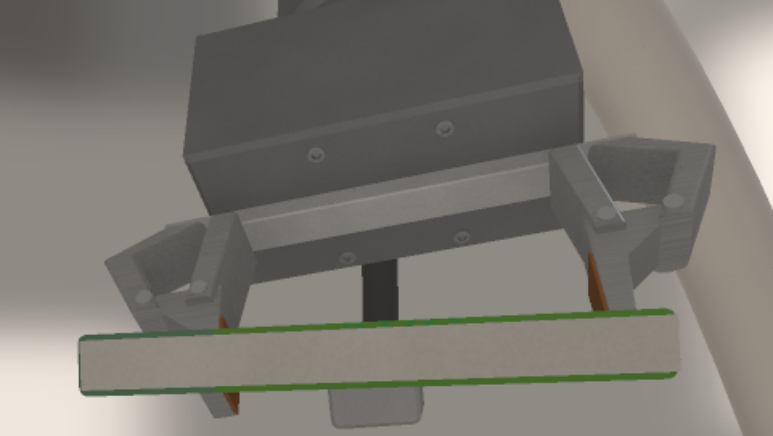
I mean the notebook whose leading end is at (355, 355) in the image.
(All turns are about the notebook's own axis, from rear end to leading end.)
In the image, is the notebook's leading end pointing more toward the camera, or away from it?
Toward
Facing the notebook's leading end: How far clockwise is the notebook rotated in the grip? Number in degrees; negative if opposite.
+7
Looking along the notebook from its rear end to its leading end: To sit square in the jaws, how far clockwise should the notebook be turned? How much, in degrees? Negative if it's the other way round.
+7
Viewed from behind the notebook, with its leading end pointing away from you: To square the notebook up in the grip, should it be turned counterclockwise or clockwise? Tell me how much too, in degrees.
7° clockwise
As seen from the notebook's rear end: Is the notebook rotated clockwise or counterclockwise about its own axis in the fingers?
Counterclockwise
